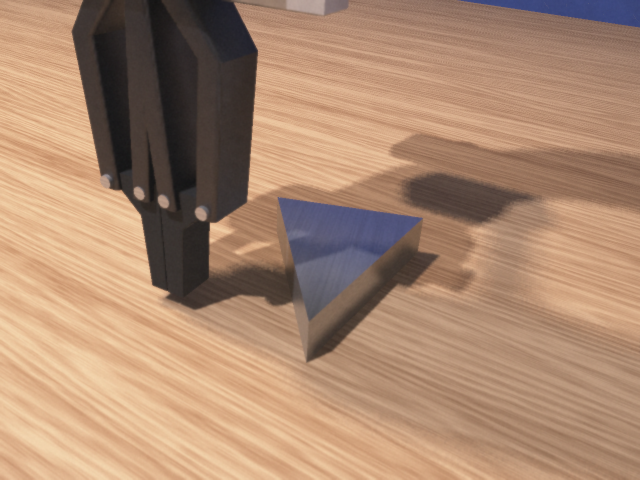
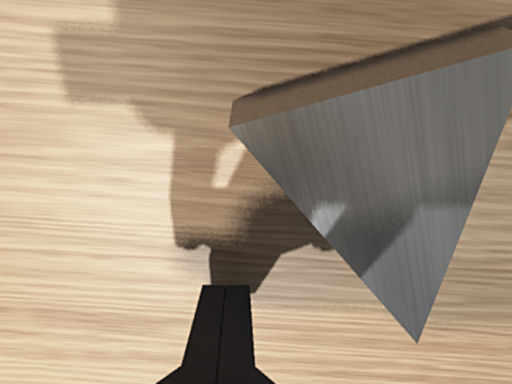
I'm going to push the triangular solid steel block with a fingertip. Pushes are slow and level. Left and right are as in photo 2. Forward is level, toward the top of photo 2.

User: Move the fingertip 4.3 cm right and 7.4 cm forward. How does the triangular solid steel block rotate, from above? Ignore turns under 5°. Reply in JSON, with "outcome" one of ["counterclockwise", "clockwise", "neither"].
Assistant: {"outcome": "clockwise"}
